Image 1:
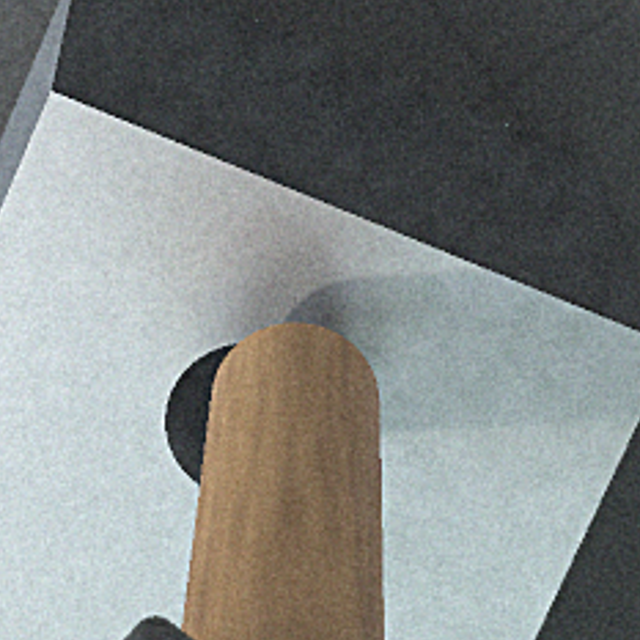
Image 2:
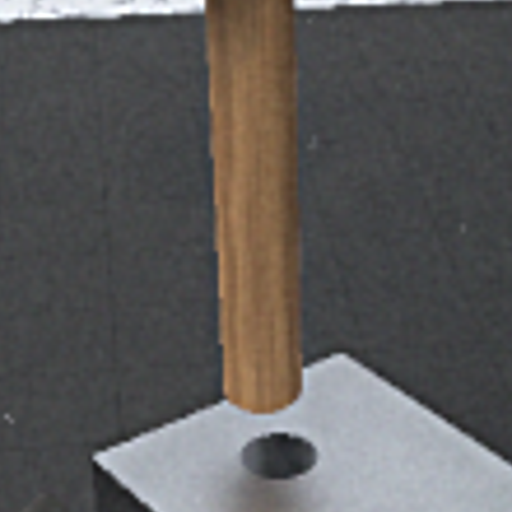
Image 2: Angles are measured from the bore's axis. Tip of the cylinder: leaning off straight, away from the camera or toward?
Away
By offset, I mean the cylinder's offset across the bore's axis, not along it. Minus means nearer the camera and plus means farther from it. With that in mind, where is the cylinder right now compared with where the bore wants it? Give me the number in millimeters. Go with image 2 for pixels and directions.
+3.8 mm
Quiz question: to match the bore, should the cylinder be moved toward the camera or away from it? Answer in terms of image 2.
Toward it
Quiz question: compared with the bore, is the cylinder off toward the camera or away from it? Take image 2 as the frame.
Away from it
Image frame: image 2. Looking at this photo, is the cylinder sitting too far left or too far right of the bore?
It's sitting too far left.
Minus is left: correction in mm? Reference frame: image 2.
1.6 mm
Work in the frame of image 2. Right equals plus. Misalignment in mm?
-1.6 mm
